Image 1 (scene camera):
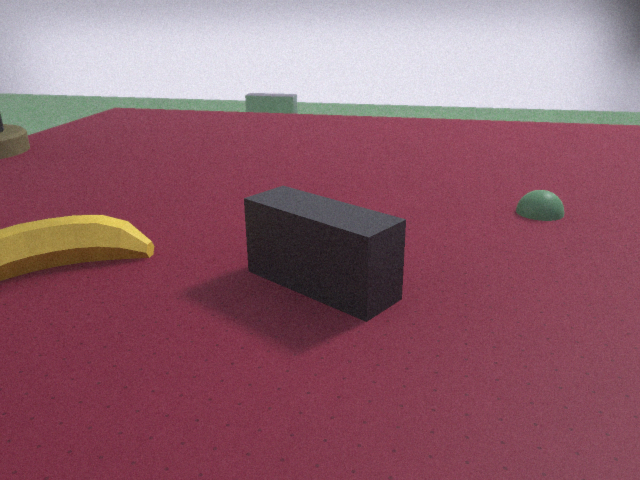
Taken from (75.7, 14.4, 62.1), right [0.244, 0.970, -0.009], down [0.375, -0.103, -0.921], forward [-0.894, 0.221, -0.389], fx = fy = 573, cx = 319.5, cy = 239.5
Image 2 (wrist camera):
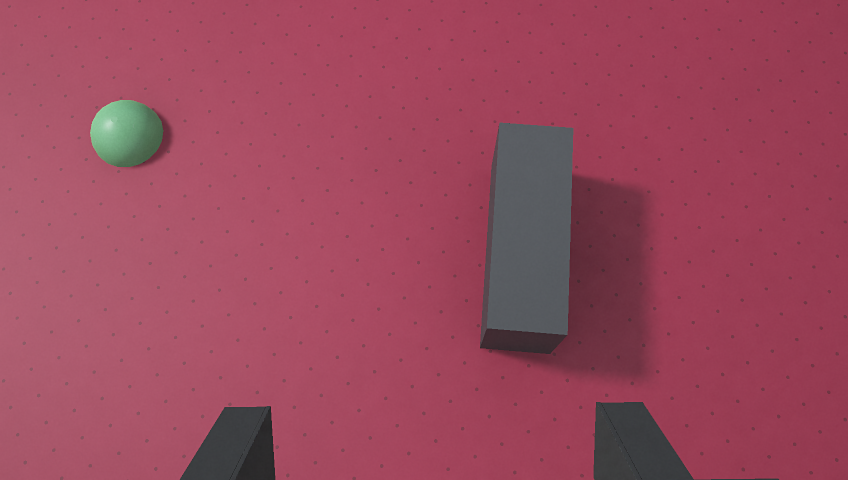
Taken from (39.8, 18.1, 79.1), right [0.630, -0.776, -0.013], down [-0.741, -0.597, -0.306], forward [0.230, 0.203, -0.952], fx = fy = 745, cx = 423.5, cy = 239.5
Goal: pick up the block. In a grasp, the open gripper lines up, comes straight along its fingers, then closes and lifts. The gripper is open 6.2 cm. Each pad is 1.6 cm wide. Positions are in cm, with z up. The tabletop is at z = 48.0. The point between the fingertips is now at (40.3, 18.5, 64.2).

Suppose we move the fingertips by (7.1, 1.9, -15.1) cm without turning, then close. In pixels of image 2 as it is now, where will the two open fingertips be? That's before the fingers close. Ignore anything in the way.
(430, 293) and (581, 291)

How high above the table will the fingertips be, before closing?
1.2 cm

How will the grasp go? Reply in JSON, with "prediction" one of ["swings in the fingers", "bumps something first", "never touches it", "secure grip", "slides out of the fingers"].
{"prediction": "secure grip"}

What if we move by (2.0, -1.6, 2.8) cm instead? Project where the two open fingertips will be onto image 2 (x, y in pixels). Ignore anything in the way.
(395, 402) and (786, 398)

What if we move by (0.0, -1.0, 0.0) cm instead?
(312, 478) and (639, 475)

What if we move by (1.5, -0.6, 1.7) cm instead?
(340, 392) and (695, 388)
